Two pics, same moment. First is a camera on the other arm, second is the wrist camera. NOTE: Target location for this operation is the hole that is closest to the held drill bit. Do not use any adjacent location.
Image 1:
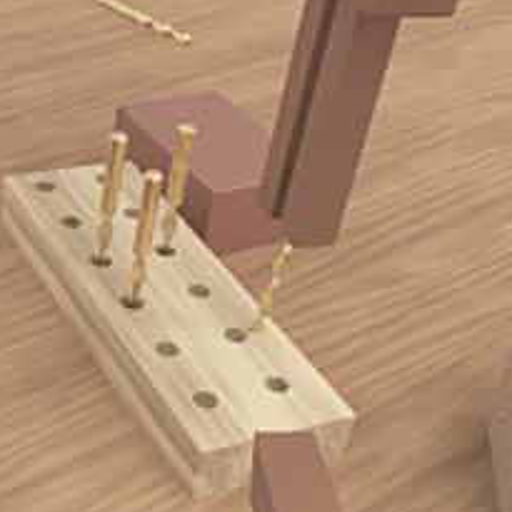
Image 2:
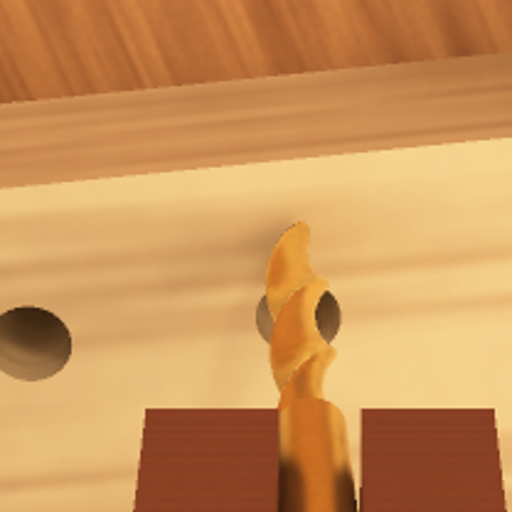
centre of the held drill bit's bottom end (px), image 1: (256, 331)
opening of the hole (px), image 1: (235, 335)
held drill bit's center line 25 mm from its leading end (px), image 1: (284, 257)
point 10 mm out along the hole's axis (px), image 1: (242, 305)
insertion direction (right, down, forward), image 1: [-0.11, 0.82, 0.56]
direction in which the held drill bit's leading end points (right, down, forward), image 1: [-0.21, 0.80, 0.56]
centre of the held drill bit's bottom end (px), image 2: (293, 248)
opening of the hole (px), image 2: (298, 317)
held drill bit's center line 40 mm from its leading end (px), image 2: (317, 498)
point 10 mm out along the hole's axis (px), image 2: (297, 384)
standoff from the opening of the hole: 0 mm
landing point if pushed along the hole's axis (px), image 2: (293, 246)
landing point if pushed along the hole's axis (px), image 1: (255, 332)

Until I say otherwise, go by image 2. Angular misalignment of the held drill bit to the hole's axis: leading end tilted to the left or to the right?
left

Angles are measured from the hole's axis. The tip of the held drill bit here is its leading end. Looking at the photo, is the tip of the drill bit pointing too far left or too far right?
It's pointing too far left.

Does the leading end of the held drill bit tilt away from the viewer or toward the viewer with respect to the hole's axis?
away

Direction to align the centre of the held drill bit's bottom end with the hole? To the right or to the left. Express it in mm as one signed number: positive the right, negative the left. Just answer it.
0

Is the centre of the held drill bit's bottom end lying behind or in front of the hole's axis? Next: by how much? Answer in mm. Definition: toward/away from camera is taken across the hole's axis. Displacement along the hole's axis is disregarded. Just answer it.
in front, 6 mm

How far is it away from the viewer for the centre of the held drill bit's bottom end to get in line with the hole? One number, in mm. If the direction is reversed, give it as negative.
6
